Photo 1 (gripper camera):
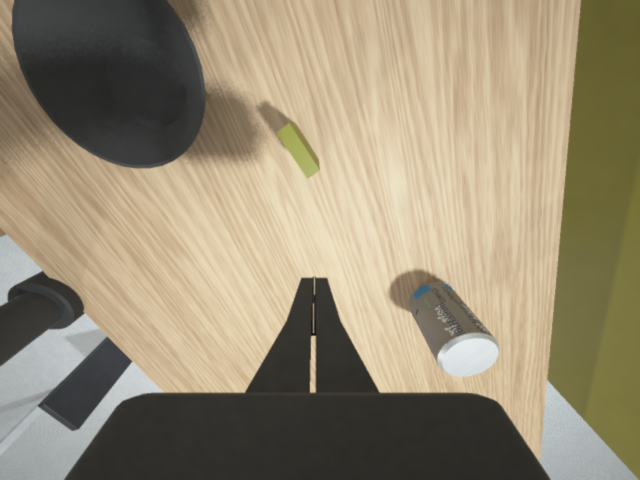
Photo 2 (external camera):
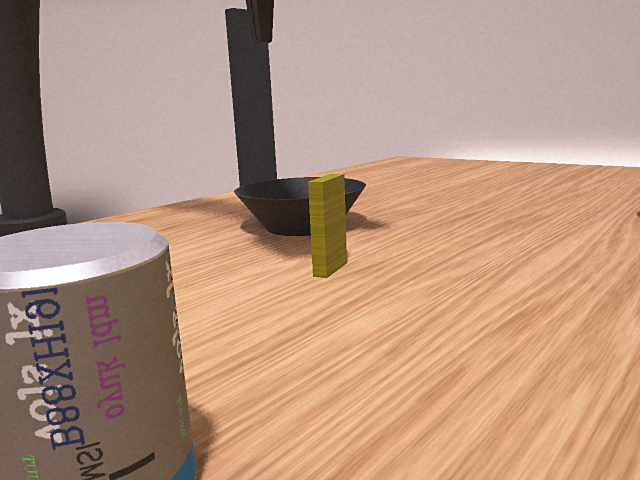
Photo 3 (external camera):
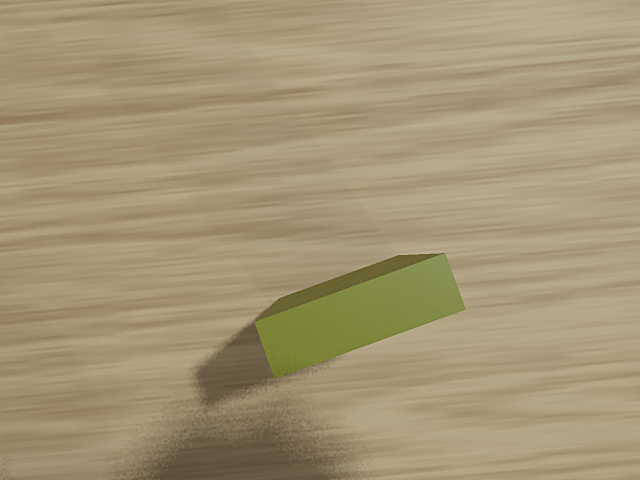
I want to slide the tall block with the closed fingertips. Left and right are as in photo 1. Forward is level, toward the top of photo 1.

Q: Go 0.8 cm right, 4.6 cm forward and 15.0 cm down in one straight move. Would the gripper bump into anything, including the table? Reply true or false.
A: true
